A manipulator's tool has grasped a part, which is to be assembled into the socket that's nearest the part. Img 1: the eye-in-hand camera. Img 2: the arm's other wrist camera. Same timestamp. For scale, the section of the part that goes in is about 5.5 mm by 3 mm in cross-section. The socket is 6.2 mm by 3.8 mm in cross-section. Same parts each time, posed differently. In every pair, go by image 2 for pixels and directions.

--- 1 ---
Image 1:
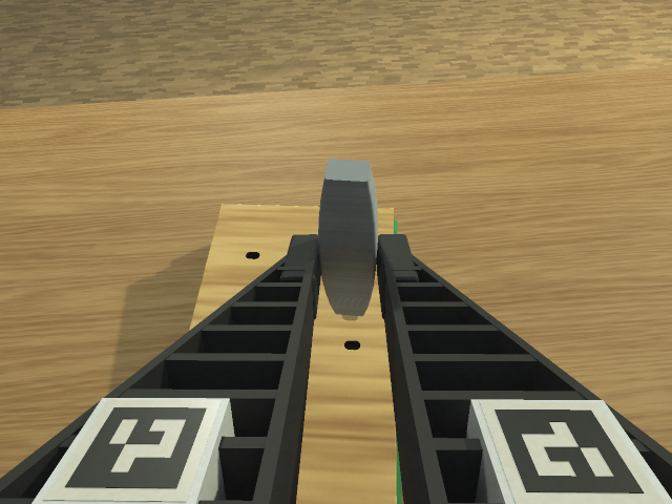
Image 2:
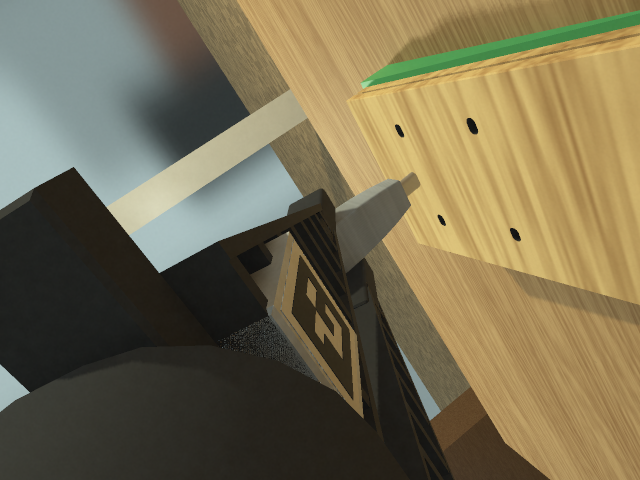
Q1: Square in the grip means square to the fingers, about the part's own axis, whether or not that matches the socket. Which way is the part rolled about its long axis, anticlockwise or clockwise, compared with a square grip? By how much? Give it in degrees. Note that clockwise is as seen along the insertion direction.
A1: 6° clockwise
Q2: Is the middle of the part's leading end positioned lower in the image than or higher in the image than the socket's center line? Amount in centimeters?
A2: 0.19 cm lower
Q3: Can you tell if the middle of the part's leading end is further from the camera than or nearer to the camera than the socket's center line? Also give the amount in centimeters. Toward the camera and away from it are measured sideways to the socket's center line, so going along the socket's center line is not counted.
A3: 0.27 cm nearer
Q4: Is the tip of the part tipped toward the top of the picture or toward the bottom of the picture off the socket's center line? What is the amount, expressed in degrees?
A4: 0°

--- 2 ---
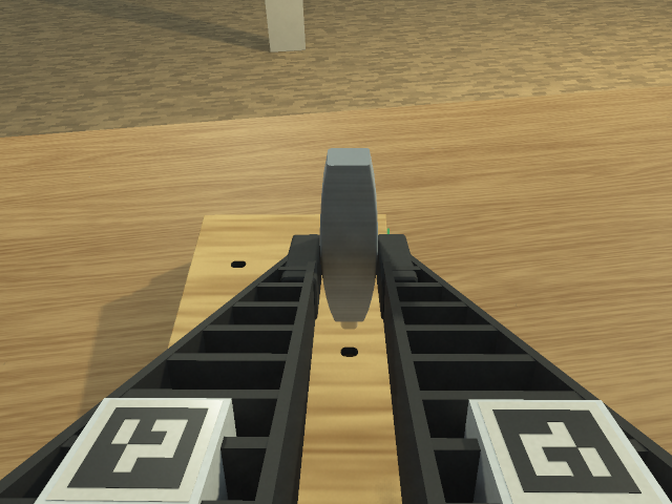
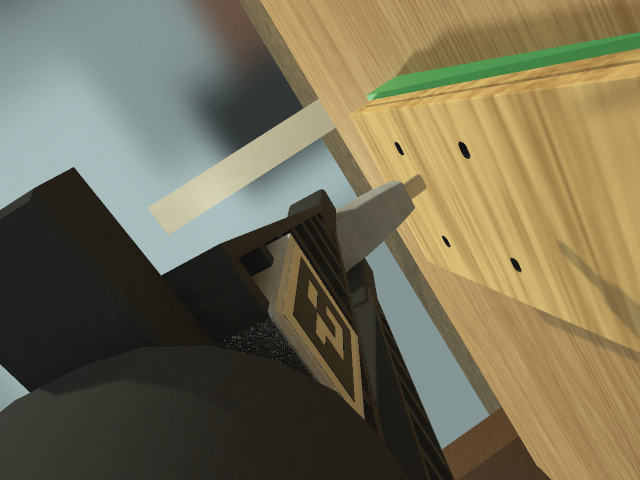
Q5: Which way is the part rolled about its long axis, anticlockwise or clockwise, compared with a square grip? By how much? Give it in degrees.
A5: 0°
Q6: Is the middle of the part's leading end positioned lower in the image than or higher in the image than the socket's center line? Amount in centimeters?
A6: 0.00 cm
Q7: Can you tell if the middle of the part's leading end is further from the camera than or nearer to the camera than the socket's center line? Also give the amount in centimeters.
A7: 0.00 cm
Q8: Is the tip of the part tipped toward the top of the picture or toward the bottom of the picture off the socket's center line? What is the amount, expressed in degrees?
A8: 0°

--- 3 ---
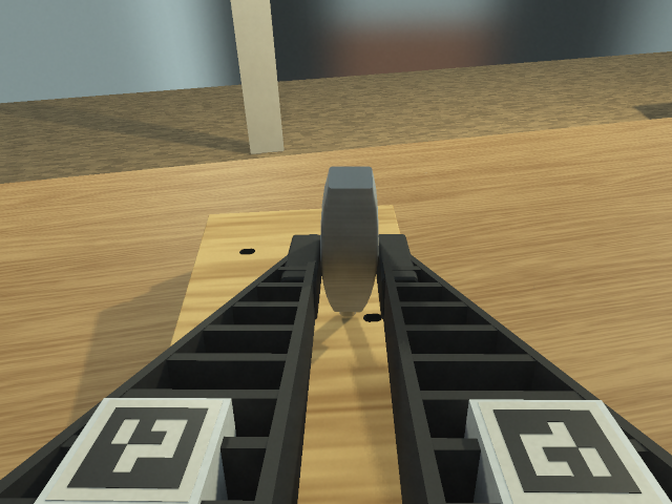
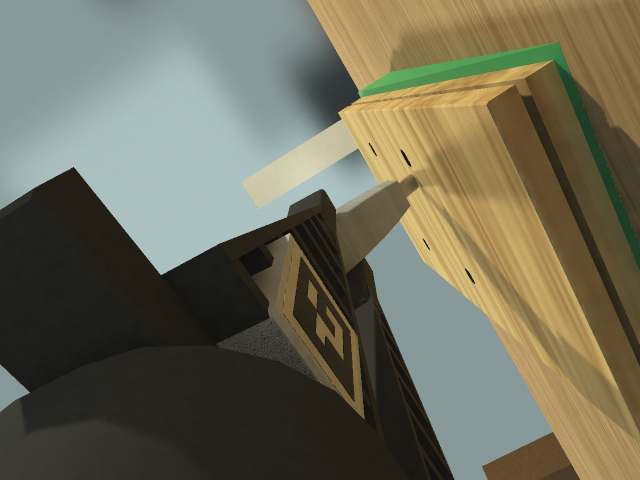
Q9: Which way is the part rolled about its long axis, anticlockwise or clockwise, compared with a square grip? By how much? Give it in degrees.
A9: 0°
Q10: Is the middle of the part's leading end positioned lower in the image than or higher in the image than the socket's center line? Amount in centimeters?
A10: 0.71 cm lower
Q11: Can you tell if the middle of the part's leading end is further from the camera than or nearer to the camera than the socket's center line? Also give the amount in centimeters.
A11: 0.44 cm further
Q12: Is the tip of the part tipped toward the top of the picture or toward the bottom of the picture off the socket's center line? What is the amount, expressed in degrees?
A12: 5° up
